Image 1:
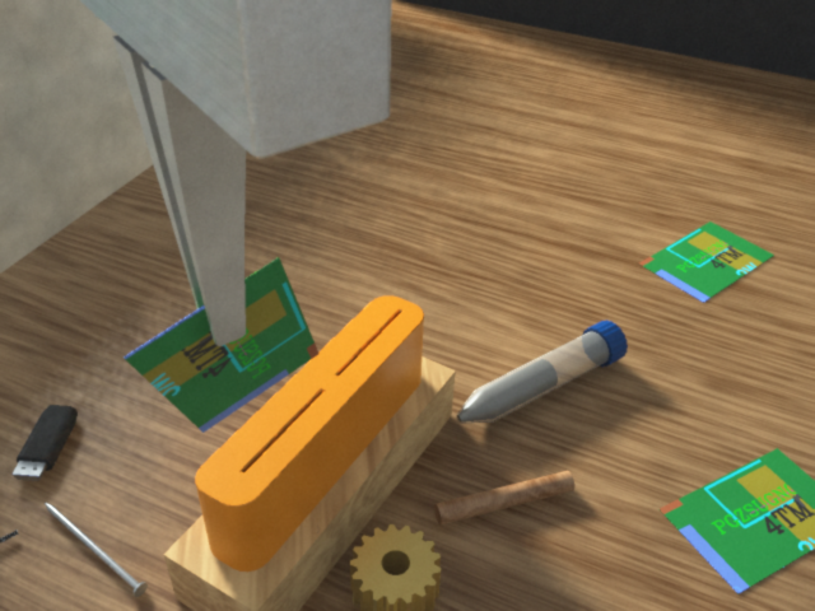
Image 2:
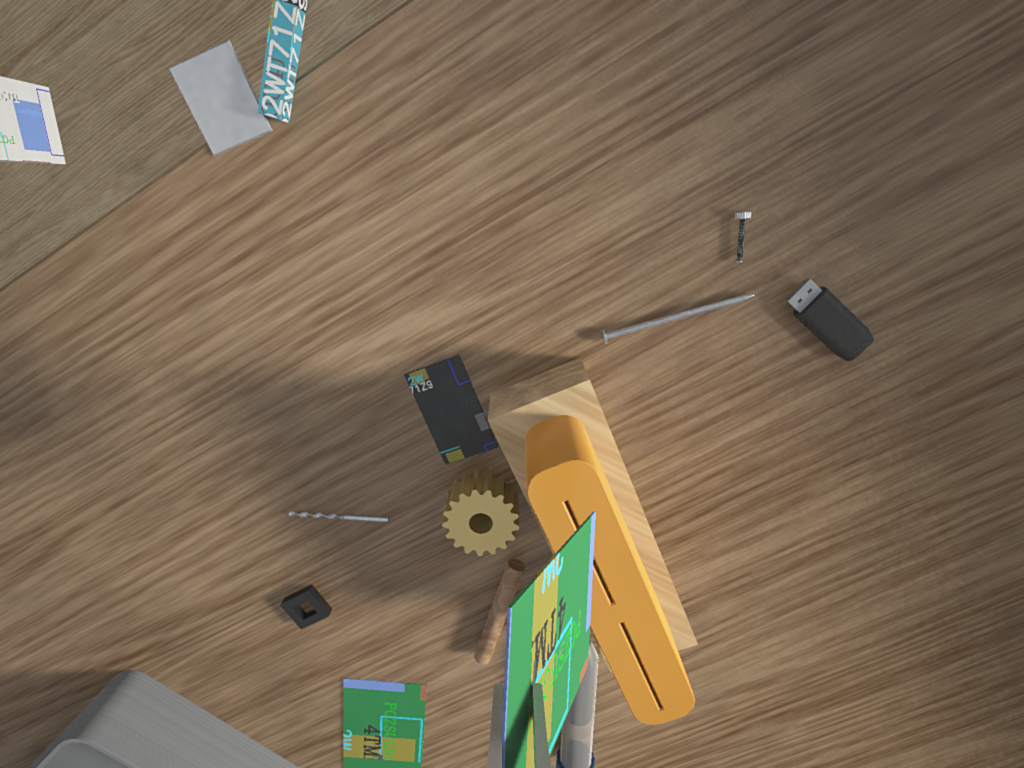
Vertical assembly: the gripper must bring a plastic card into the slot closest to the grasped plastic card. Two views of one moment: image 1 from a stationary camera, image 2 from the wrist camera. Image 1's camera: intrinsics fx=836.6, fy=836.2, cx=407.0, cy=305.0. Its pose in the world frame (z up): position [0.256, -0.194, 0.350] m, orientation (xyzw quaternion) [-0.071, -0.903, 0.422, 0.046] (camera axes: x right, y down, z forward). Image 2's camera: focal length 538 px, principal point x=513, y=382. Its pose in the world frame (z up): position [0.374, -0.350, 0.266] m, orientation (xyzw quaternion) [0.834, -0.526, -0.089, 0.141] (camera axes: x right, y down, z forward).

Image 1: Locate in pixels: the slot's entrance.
x=284, y=428

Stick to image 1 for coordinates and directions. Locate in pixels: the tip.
x=261, y=392

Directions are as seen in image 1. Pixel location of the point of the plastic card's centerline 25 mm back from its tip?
x=247, y=371

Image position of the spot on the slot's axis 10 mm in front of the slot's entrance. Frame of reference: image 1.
x=283, y=412

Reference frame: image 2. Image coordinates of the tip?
x=590, y=588

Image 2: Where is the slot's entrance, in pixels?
x=589, y=554

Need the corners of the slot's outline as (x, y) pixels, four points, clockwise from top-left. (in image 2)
x=564, y=504, x=568, y=502, x=613, y=601, x=610, y=603

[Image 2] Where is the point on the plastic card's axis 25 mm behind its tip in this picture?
x=574, y=617

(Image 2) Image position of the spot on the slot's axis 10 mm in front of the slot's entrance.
x=593, y=570

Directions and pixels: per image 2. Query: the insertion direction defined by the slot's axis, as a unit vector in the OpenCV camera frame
[0.00, -0.33, 0.94]

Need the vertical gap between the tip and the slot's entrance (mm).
32 mm

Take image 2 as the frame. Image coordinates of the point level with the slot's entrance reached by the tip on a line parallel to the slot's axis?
x=580, y=533

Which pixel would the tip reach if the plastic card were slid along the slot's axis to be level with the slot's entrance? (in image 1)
x=268, y=445

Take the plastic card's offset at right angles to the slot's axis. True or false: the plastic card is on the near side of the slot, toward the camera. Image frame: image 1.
True

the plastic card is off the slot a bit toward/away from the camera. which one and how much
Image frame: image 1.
toward, 8 mm

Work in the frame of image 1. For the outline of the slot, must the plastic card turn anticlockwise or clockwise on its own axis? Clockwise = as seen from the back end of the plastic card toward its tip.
anticlockwise

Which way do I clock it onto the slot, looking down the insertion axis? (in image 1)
Counterclockwise

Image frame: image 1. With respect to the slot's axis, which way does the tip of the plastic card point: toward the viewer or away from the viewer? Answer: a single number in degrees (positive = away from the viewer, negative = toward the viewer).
+26.1

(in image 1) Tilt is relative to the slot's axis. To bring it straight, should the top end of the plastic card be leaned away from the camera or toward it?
Lean it 26.1 degrees away from the camera.

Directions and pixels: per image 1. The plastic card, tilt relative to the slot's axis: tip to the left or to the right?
right

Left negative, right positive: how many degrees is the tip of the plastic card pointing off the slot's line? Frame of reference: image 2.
15.3°
